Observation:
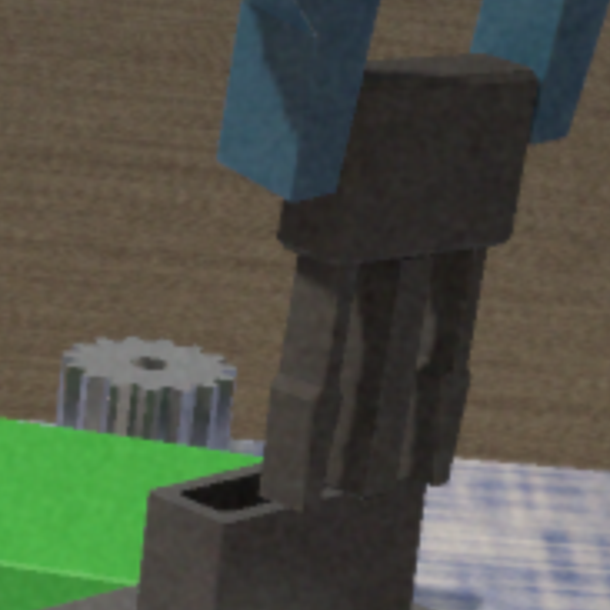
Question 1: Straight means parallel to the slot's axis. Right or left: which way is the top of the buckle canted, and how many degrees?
Right, 2.6 degrees
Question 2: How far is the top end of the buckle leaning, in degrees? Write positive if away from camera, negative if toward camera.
+2.7°
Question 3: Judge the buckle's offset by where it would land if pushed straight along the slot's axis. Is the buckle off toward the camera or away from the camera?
toward the camera
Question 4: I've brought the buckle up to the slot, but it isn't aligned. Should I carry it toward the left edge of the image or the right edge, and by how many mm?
The left edge, 7.3 mm
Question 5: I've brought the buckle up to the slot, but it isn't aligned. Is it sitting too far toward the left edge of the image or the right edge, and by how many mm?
The right edge, 7.3 mm
